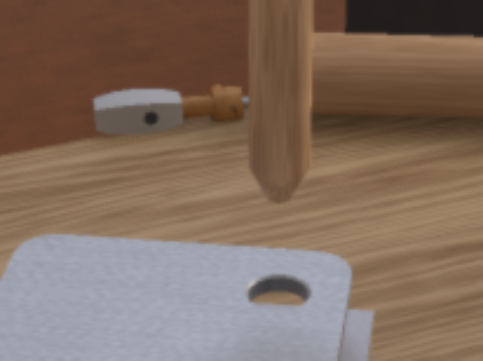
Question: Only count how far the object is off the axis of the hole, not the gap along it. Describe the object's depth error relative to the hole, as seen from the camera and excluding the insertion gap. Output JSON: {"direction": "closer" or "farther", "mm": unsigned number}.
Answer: {"direction": "closer", "mm": 4.5}
